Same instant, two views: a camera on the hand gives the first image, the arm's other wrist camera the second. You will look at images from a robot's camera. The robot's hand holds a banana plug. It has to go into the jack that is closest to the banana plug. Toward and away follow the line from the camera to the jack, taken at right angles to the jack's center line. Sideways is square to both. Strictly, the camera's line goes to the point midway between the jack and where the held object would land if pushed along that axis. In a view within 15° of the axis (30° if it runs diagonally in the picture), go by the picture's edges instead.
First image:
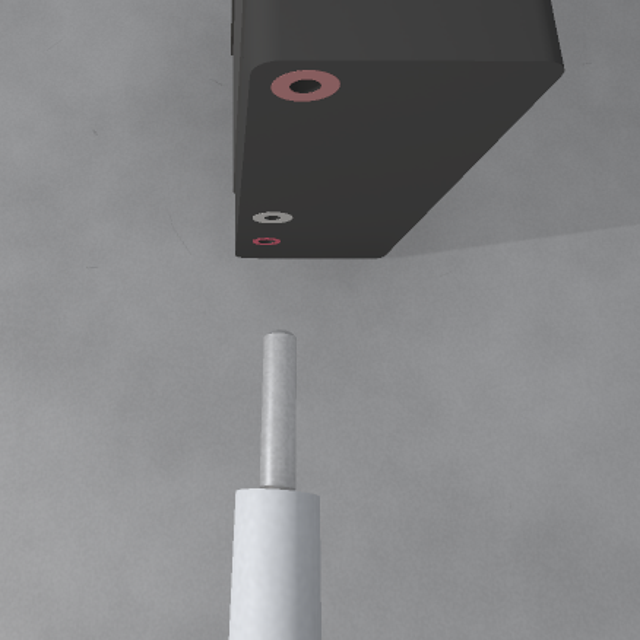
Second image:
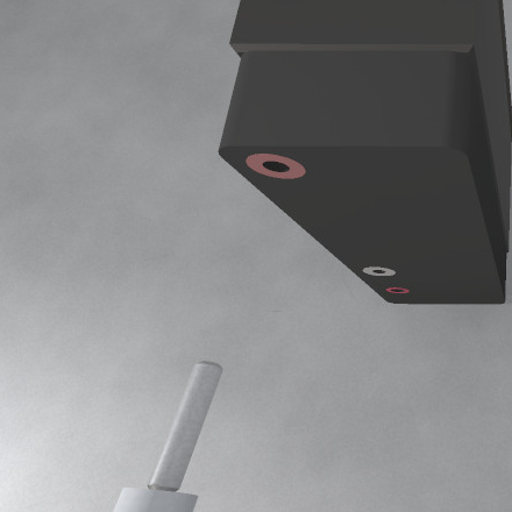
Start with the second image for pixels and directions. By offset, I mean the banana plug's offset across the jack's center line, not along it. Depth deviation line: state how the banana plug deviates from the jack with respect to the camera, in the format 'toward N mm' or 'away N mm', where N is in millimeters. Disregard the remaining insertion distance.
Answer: away 3 mm
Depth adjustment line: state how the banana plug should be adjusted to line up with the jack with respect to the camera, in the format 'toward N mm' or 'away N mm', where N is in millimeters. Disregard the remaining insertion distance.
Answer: toward 3 mm
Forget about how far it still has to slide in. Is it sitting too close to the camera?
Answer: No
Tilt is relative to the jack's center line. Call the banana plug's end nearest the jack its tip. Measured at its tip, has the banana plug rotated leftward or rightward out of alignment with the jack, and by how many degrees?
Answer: Rightward, 7.9°
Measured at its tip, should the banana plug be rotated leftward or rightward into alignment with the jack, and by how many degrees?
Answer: Leftward, 7.9°
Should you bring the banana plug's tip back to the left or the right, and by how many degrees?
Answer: The left, 7.9°
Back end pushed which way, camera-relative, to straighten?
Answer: Away from the camera.
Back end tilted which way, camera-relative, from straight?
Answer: Toward the camera.
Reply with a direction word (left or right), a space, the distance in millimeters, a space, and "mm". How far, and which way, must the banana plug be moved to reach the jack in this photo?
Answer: right 4 mm
